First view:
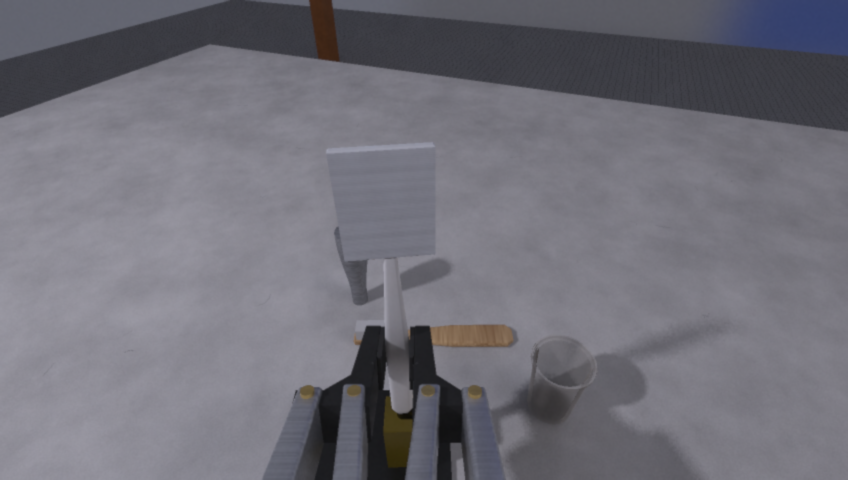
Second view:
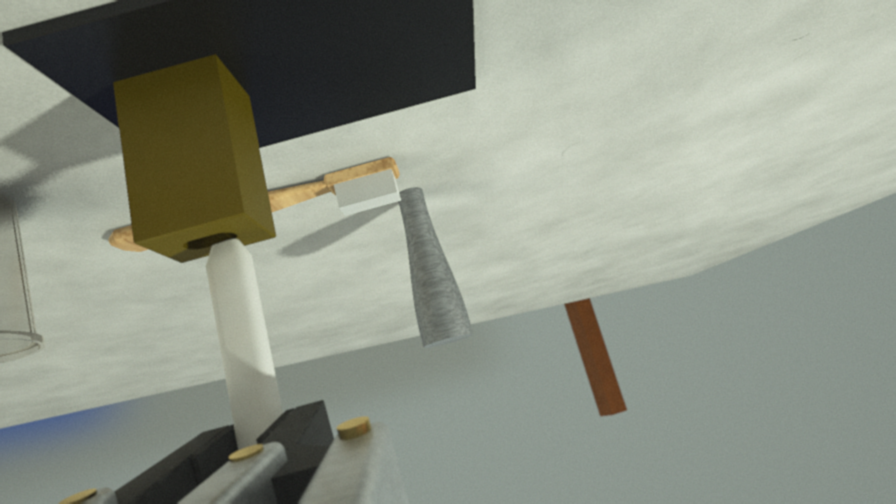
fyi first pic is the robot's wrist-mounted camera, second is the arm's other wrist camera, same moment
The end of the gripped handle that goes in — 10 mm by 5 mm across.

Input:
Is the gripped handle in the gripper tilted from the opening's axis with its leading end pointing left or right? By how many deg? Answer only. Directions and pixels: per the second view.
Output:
0.9 degrees left
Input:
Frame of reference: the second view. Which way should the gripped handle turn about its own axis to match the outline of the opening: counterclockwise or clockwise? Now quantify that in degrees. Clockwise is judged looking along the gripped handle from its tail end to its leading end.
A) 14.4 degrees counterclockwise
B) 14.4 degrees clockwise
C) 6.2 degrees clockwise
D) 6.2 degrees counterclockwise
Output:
C
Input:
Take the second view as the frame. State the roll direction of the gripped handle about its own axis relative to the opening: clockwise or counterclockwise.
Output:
Counterclockwise
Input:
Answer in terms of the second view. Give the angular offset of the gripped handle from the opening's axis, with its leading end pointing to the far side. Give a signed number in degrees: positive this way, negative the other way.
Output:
-1.1
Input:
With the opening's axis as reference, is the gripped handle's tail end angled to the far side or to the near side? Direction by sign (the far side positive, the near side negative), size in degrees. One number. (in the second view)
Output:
1.1
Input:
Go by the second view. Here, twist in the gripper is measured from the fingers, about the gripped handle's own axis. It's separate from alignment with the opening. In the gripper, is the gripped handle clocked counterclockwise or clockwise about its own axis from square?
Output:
Counterclockwise
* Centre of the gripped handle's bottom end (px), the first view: [402, 410]
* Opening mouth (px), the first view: [408, 413]
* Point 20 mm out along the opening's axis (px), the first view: [407, 390]
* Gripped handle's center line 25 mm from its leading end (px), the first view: [400, 379]
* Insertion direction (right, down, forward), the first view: [0.01, 0.77, 0.64]
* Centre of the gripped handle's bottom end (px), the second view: [225, 243]
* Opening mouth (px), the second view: [210, 241]
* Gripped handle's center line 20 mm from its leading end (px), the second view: [242, 333]
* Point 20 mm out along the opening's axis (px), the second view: [225, 331]
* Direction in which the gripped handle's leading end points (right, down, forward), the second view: [-0.27, -0.94, 0.22]
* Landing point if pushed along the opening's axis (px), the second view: [224, 238]
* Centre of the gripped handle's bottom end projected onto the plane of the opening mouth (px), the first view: [403, 411]
